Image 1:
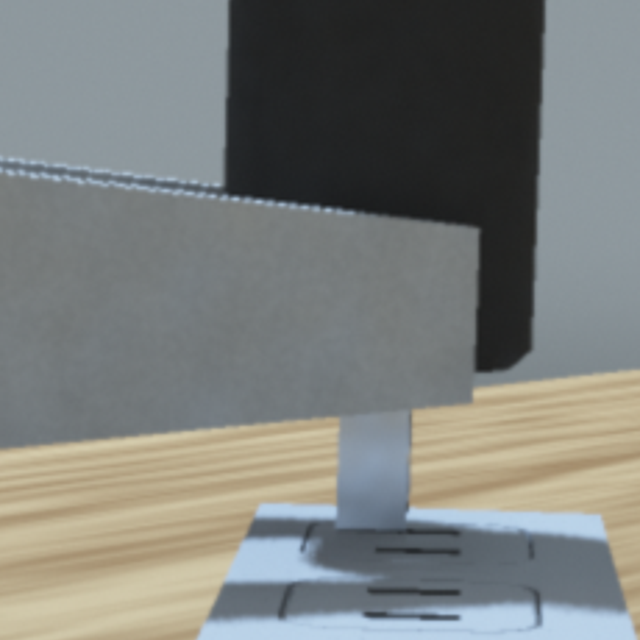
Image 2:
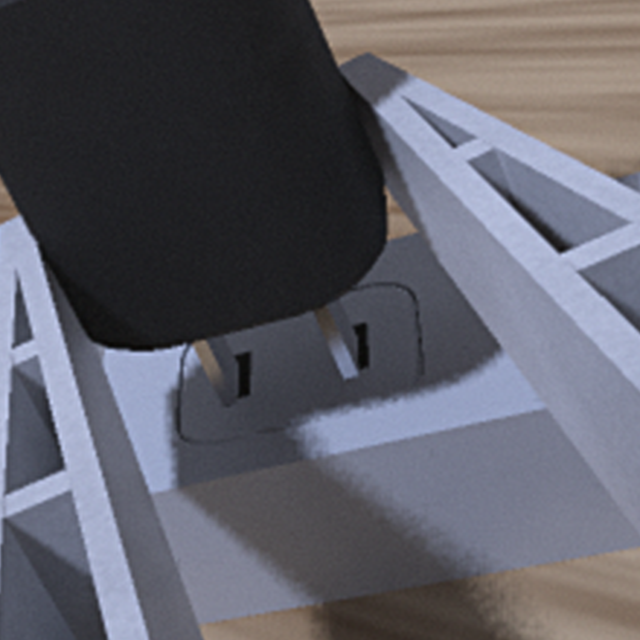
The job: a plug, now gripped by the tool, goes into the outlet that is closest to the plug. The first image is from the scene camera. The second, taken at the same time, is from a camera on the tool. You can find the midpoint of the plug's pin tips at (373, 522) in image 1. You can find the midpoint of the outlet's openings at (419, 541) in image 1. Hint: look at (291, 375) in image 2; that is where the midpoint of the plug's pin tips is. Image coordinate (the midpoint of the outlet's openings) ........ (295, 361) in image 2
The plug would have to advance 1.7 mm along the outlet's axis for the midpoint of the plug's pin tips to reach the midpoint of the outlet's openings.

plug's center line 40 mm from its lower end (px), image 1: (387, 96)
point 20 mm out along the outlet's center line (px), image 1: (426, 330)
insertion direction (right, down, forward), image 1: [-0.06, 0.99, 0.12]
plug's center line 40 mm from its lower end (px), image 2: (141, 62)
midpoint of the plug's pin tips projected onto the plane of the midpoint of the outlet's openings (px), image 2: (297, 387)
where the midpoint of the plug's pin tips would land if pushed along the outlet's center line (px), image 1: (372, 540)
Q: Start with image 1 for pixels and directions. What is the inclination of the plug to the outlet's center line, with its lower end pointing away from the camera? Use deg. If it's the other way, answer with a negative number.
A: 0
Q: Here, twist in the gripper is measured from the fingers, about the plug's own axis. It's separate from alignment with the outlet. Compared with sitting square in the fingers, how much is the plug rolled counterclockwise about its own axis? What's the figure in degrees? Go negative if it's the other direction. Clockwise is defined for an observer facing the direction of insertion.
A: -17
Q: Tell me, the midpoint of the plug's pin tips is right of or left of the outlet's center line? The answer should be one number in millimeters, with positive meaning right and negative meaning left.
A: -4.3
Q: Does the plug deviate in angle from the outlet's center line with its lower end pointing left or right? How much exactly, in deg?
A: 0°
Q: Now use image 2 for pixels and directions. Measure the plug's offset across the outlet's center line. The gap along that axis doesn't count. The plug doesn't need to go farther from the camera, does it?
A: Yes, it does.
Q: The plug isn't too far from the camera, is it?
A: No, it isn't.
